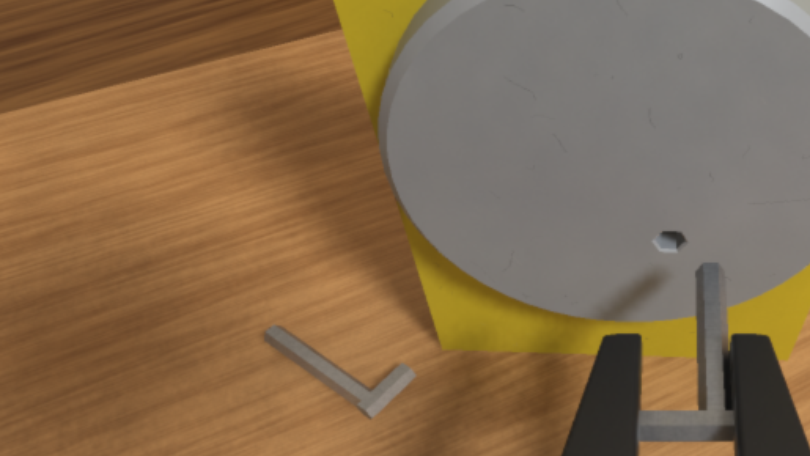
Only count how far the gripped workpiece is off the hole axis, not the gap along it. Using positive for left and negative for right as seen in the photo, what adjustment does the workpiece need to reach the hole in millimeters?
+8 mm
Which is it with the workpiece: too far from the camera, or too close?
Too close to the camera, 3 mm.
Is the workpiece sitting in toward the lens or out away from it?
in
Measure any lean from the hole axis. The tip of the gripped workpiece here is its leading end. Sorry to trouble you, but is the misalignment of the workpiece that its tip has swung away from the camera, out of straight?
Yes
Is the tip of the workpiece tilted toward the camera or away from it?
away
